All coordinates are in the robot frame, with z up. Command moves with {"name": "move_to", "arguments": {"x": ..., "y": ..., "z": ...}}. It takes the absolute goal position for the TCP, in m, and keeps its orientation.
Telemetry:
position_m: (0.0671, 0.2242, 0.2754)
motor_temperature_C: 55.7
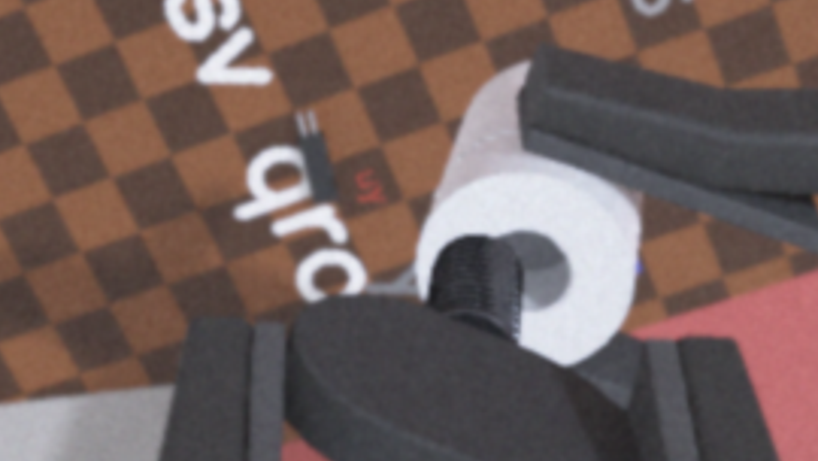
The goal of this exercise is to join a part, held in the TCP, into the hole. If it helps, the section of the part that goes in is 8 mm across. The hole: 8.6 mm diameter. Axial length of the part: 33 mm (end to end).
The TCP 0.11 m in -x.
{"name": "move_to", "arguments": {"x": -0.0429, "y": 0.2242, "z": 0.2754}}
